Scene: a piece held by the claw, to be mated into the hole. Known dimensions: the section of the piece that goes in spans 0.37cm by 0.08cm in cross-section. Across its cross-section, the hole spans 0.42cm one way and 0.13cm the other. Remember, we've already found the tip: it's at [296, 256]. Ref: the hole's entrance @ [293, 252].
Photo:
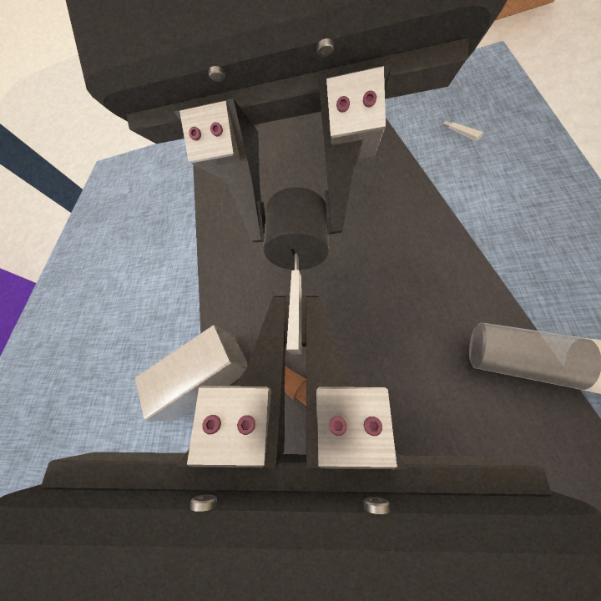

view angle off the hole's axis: 55 deg
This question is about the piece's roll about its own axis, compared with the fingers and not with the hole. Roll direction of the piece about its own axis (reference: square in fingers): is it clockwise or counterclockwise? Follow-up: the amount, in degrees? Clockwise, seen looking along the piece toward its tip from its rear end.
Hard to tell from this view: probably between 20 deg clockwise and 22 deg counterclockwise. I'd look again from closer, or from another side.
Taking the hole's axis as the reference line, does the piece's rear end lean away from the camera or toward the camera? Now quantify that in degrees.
0 deg
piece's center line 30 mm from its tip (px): [295, 337]
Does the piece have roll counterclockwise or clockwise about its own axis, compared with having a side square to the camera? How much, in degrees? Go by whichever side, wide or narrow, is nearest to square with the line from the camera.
Unclear from this view: probably between 21 deg clockwise and 21 deg counterclockwise. I'd look again from closer, or from another side.
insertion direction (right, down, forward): [0.01, -0.91, 0.41]
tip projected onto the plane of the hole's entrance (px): [297, 244]
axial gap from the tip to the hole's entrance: 5.2 mm
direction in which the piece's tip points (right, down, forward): [0.01, -0.91, 0.41]
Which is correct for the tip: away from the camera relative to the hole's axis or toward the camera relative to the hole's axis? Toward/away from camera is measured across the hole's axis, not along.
toward
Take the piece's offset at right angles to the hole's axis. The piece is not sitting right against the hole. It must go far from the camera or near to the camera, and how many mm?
Far from the camera, by 5.2 mm.
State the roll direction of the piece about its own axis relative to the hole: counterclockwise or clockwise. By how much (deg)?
Unclear from this view: probably between 17 deg clockwise and 25 deg counterclockwise. I'd look again from closer, or from another side.
